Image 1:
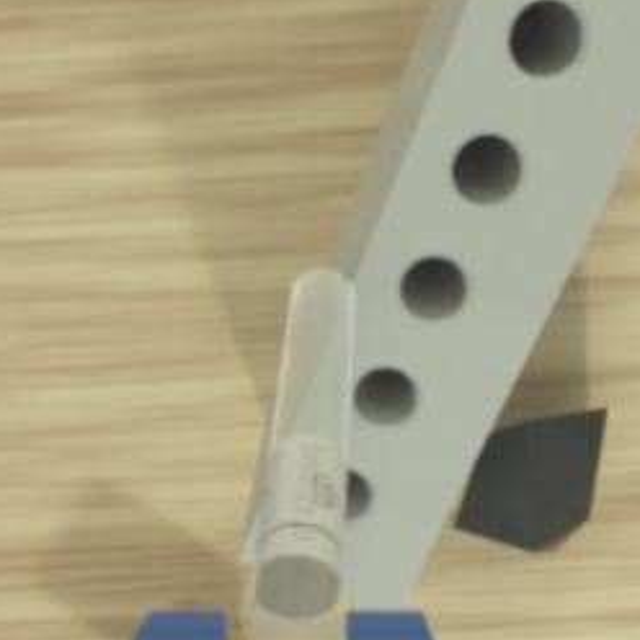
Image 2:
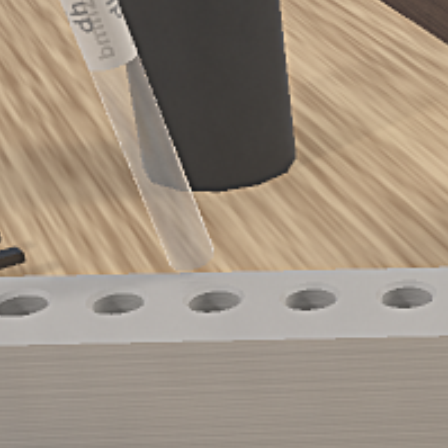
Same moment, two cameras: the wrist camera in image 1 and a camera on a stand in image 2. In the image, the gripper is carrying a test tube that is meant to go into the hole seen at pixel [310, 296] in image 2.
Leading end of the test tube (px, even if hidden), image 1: (323, 293)
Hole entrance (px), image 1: (487, 171)
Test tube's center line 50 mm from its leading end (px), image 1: (307, 461)
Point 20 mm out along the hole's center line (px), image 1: (500, 196)
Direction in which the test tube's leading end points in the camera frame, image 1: [0.02, -0.64, 0.77]
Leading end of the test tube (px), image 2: (193, 260)
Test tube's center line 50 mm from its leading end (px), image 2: (114, 64)
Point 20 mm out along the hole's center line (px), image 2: (301, 215)
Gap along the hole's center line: 1.2 mm
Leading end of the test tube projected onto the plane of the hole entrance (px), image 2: (194, 265)
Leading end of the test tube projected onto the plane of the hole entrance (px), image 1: (323, 291)
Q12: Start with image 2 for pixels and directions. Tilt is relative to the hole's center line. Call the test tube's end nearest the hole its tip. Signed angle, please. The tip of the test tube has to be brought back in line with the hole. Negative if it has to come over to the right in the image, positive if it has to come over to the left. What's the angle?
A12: 12°
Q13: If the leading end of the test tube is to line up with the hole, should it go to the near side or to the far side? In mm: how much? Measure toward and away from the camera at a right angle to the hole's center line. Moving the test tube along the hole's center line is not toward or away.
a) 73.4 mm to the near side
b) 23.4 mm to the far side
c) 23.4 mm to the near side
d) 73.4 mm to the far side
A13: c
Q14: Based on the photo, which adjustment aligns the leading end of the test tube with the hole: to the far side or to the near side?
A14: Near side
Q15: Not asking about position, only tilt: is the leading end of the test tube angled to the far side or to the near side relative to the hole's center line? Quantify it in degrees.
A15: Far side, 1°
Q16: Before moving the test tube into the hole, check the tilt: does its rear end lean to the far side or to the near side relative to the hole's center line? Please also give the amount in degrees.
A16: Near side, 1°
